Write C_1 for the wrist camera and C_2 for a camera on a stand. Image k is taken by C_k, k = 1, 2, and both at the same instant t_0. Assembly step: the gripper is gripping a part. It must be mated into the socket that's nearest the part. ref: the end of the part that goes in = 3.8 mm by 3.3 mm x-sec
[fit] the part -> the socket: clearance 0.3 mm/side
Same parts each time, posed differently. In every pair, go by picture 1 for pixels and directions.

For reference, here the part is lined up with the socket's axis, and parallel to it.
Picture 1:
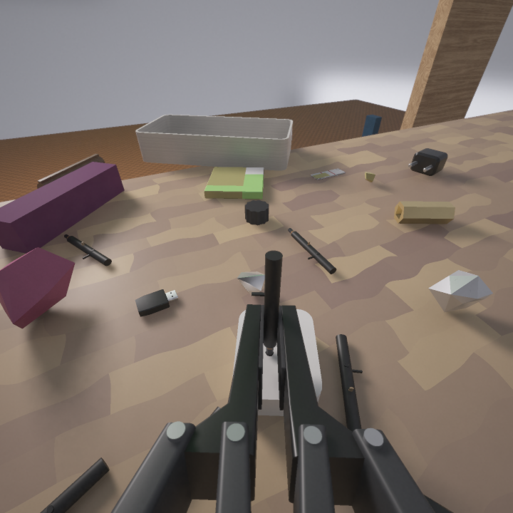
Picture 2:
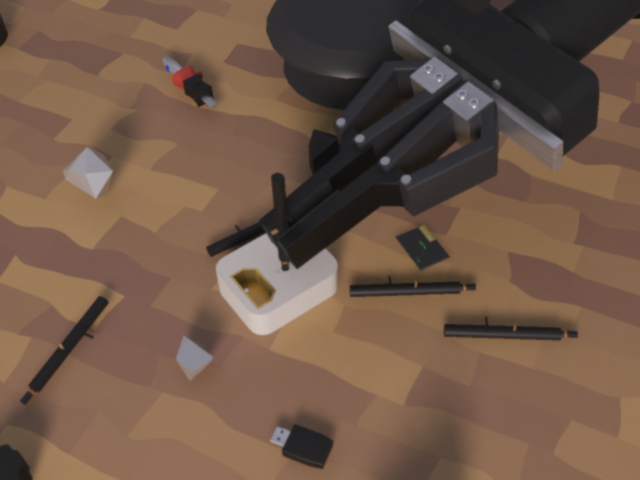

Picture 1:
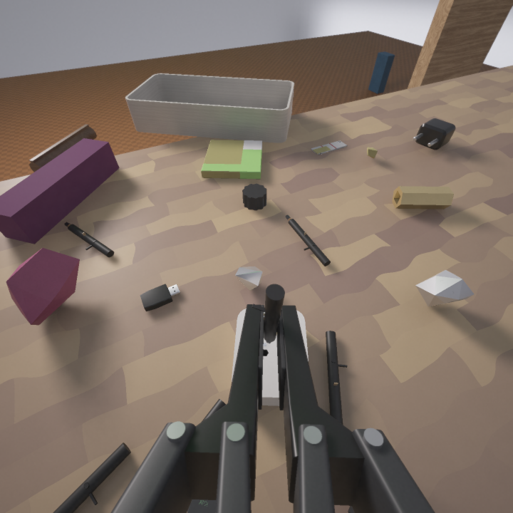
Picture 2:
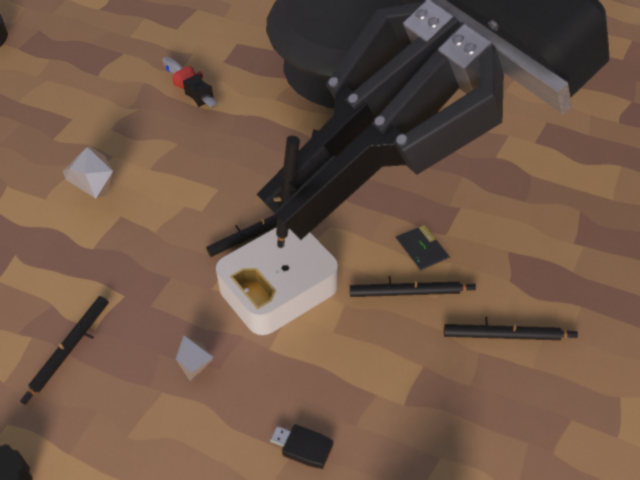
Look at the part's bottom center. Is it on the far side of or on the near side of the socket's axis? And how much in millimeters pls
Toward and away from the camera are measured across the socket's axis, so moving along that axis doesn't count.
far side, 0.6 mm
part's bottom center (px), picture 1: (269, 340)
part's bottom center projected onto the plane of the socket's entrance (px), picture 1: (268, 352)

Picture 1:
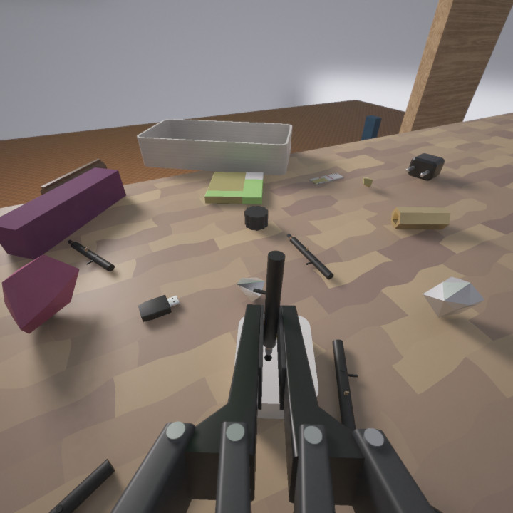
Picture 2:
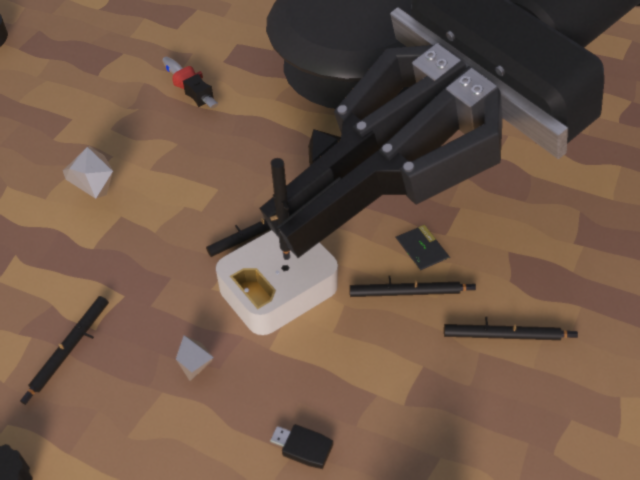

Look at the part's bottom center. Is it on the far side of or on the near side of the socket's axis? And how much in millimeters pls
near side, 1.3 mm
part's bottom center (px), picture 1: (268, 352)
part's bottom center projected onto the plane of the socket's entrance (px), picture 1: (268, 360)

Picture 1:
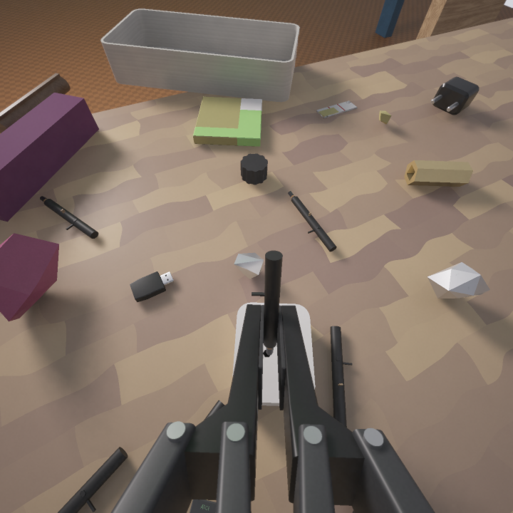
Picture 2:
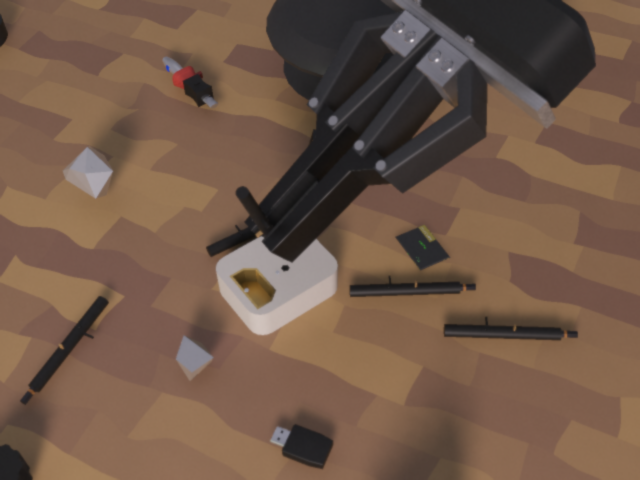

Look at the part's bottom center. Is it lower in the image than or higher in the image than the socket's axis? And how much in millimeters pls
lower, 1.2 mm
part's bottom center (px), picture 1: (269, 352)
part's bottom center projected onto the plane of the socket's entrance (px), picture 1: (268, 355)

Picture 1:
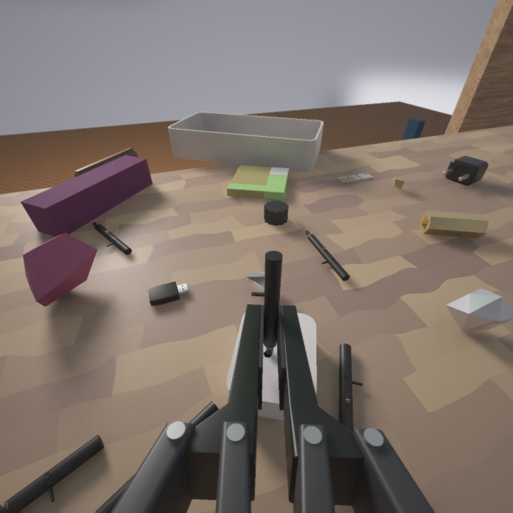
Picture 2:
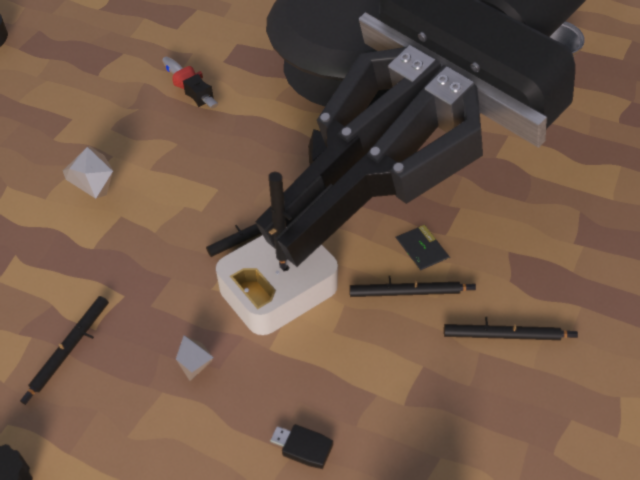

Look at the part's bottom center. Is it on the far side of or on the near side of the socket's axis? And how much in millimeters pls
far side, 0.7 mm
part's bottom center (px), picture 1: (269, 352)
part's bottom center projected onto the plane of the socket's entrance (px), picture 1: (269, 352)
